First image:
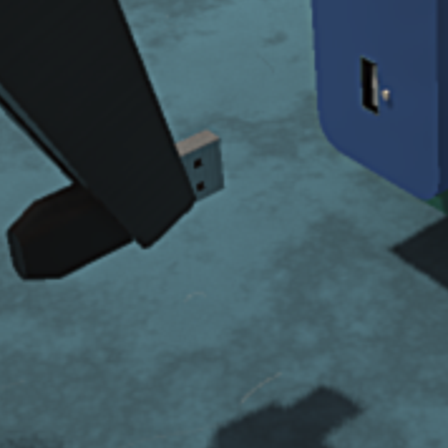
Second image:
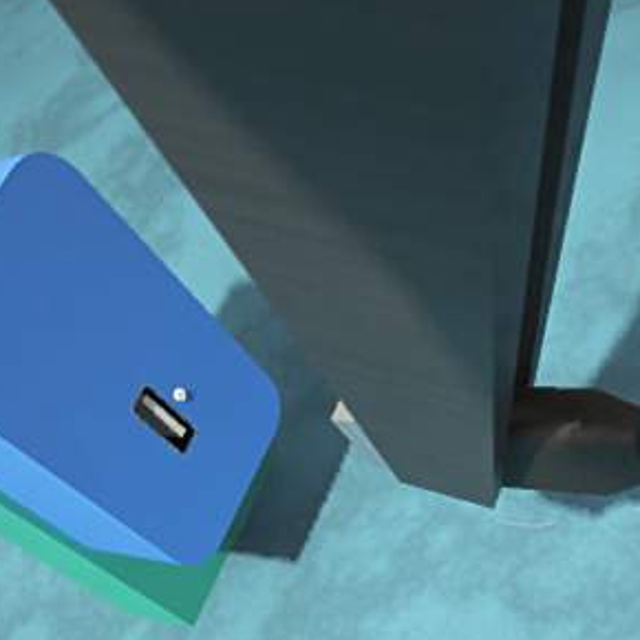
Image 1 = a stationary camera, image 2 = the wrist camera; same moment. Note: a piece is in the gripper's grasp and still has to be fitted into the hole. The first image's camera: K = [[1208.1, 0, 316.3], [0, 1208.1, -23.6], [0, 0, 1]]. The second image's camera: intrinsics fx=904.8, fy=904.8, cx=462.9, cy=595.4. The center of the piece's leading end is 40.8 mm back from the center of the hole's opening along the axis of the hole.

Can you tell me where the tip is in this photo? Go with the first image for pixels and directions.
(216, 158)

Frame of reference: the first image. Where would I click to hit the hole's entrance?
(369, 85)

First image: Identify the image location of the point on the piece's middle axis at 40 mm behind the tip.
(34, 246)

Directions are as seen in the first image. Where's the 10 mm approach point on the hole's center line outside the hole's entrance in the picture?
(334, 102)

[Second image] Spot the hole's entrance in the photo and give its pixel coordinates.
(165, 420)

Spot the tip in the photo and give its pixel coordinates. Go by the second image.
(358, 431)

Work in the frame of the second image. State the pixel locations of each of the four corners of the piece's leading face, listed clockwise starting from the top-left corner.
(342, 392), (384, 442), (373, 468), (329, 419)

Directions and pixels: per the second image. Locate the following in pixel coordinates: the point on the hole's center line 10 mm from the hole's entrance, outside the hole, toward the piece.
(207, 423)

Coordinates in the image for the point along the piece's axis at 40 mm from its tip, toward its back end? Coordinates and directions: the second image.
(620, 444)

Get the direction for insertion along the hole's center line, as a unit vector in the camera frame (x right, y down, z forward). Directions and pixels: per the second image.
[-0.84, -0.14, 0.52]

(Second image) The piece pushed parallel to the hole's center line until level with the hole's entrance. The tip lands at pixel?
(165, 421)

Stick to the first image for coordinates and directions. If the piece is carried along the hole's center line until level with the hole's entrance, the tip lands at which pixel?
(369, 85)

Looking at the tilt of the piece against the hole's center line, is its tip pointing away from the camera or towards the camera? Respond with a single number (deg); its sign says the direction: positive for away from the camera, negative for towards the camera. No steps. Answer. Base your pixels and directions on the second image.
0

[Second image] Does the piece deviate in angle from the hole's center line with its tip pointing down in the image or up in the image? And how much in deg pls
0°

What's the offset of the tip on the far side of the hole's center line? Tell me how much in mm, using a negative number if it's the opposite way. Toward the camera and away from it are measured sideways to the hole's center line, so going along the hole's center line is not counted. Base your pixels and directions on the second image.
0

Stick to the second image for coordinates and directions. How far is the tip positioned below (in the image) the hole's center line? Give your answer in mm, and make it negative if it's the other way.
0

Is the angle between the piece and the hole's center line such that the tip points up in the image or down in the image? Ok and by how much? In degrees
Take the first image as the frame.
0°
